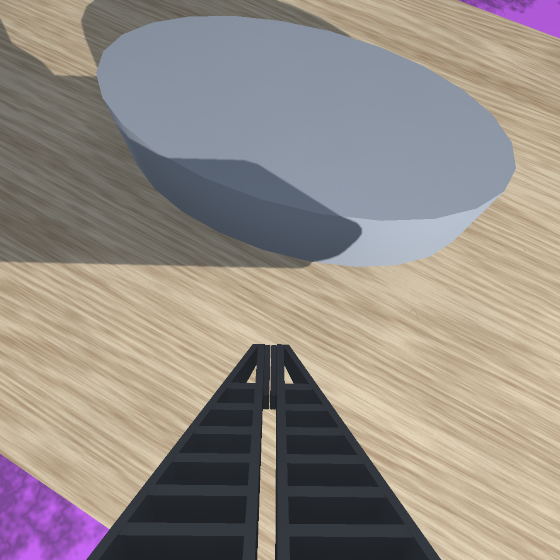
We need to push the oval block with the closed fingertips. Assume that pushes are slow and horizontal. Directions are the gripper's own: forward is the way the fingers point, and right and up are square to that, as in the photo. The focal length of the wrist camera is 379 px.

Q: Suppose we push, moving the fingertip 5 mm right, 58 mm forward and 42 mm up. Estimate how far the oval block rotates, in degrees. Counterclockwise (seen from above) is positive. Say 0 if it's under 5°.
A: 0

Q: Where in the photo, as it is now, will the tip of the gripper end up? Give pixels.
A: (287, 155)
